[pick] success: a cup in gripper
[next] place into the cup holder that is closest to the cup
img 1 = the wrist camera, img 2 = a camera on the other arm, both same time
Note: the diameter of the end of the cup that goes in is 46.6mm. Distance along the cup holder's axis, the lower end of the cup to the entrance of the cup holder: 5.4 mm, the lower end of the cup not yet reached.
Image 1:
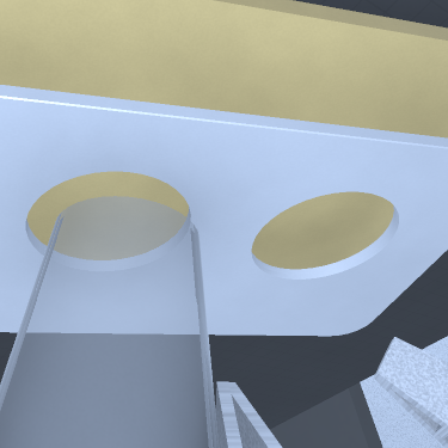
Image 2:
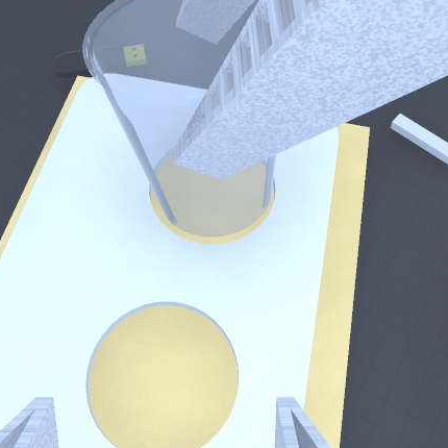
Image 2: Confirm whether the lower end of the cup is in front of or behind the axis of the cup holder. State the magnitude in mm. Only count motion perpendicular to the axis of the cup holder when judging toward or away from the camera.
5.3 mm in front
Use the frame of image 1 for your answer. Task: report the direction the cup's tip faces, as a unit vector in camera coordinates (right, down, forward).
[0.07, -0.79, 0.60]
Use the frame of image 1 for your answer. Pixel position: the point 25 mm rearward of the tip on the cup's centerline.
(118, 310)
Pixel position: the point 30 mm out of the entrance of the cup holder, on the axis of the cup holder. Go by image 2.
(212, 146)
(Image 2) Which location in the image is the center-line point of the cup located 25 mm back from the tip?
(208, 148)
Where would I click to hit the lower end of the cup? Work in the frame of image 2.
(215, 190)
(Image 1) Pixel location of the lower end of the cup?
(127, 236)
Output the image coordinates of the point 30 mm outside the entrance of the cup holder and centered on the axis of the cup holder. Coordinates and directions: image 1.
(115, 309)
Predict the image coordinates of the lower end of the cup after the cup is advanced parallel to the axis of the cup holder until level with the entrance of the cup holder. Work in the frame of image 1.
(125, 223)
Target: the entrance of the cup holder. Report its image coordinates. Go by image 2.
(212, 186)
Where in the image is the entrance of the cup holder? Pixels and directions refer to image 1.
(109, 226)
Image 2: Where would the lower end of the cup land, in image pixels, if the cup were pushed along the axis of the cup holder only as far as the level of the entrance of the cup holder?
(215, 197)
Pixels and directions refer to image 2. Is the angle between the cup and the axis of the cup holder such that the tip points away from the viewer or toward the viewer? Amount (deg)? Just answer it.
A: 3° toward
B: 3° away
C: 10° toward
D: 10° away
C
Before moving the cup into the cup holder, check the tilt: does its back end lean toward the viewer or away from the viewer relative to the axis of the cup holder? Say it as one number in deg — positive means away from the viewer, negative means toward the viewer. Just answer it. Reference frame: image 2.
10
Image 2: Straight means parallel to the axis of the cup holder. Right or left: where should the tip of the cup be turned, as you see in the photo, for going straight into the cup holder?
left
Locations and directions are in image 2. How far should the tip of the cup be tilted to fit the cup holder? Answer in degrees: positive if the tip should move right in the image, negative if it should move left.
-6°
